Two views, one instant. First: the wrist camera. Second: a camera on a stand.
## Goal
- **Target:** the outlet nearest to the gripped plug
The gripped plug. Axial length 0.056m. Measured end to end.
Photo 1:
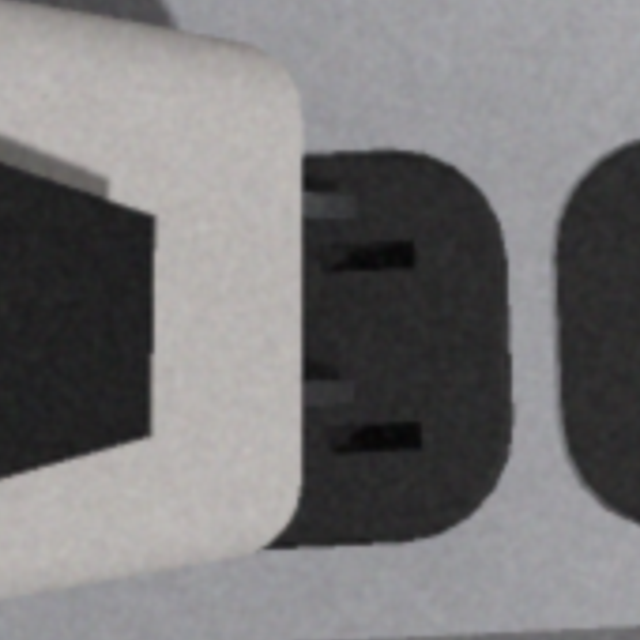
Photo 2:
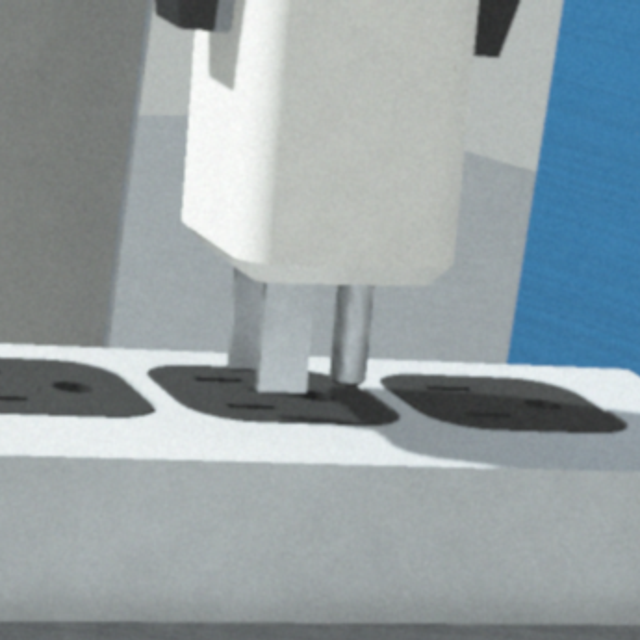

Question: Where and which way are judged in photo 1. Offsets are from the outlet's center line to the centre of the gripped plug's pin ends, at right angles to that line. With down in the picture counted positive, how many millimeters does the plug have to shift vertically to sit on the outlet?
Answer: 3.5 mm
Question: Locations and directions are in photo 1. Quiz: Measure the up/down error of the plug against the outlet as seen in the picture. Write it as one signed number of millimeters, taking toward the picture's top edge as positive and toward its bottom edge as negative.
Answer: +3.5 mm
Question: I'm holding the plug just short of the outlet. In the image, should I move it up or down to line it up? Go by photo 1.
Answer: down
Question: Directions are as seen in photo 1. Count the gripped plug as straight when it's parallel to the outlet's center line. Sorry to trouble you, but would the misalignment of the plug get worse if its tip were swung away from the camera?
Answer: Yes
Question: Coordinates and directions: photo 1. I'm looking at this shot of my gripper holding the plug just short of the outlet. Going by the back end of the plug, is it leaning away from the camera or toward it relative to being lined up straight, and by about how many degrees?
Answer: Toward the camera, 3°
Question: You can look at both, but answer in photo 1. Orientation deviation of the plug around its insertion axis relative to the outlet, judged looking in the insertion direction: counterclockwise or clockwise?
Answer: clockwise
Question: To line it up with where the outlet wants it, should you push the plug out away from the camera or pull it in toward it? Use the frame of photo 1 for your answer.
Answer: Pull in
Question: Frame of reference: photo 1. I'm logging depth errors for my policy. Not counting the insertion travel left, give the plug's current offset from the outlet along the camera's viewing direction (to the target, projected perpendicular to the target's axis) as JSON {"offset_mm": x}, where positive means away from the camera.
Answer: {"offset_mm": 2.8}
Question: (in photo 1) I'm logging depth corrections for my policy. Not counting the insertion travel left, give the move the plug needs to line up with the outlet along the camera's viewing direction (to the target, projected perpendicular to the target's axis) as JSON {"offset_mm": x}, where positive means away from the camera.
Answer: {"offset_mm": -2.8}
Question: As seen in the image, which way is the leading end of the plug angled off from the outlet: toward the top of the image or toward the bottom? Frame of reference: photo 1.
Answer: top
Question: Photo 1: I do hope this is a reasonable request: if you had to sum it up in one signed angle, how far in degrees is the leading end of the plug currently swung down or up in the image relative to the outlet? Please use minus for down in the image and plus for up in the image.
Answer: +2°
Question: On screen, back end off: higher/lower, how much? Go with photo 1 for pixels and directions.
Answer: Lower, 2°
